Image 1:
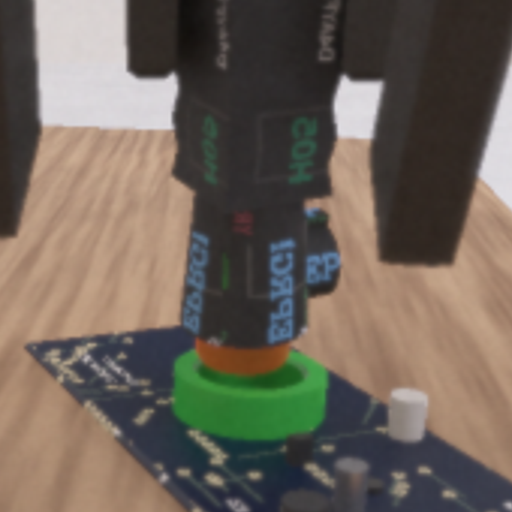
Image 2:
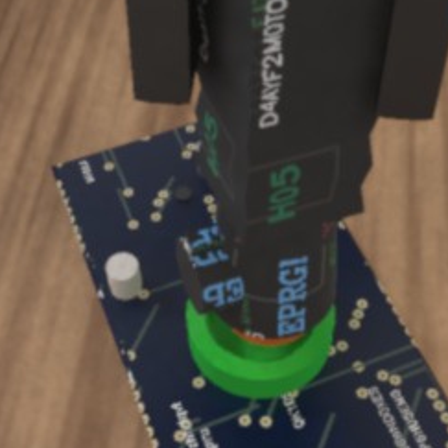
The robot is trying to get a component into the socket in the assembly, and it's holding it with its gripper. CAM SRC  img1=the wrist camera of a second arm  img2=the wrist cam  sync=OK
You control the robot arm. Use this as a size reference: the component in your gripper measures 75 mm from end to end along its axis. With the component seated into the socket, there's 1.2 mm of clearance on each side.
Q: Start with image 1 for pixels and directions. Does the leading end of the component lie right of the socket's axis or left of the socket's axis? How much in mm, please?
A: 1.6 mm left

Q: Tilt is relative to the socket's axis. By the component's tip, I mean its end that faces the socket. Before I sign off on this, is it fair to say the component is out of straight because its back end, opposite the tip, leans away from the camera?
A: No

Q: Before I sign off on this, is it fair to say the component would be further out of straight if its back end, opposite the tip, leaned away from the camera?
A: No

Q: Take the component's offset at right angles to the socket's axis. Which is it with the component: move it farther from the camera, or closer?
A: Move it closer to the camera, 0.8 mm.

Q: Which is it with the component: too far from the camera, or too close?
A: Too far from the camera, 0.8 mm.
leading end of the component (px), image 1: (242, 353)
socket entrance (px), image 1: (250, 369)
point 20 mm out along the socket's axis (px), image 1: (257, 258)
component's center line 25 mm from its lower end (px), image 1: (248, 219)
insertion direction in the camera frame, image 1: [-0.03, 0.93, 0.37]
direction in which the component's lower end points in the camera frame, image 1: [0.00, 0.87, 0.49]
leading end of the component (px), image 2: (269, 309)
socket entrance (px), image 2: (260, 311)
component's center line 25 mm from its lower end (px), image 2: (275, 211)
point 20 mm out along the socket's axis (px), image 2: (261, 250)
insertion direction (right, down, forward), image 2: [0.01, 0.58, 0.81]
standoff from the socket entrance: 2.5 mm
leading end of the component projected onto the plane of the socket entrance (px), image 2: (268, 316)
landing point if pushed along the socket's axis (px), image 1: (241, 367)

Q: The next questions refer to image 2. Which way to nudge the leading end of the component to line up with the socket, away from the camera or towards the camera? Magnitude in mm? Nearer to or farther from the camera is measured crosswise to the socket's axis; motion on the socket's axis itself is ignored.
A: 0.9 mm away
